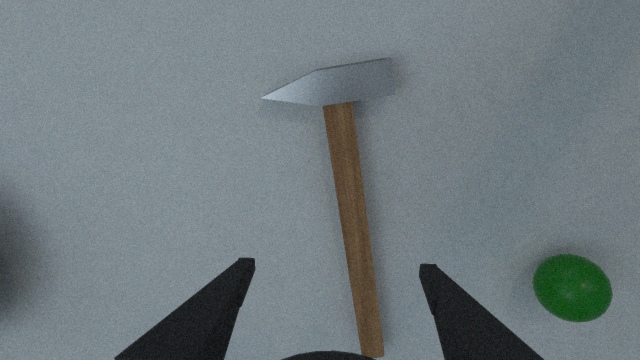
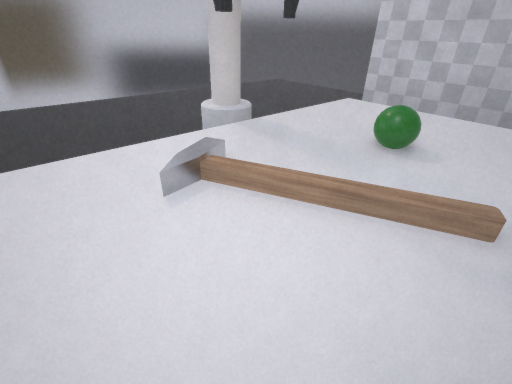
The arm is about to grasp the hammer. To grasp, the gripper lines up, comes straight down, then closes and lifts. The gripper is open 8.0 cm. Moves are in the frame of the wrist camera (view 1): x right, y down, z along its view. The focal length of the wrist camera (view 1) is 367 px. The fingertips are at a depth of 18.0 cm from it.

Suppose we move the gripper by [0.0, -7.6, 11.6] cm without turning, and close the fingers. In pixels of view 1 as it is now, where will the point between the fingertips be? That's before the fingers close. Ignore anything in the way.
[330, 138]

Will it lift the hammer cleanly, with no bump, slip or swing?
Yes.

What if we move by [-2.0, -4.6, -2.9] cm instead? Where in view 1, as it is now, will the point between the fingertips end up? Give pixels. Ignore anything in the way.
[290, 171]

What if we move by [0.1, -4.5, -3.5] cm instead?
[342, 174]
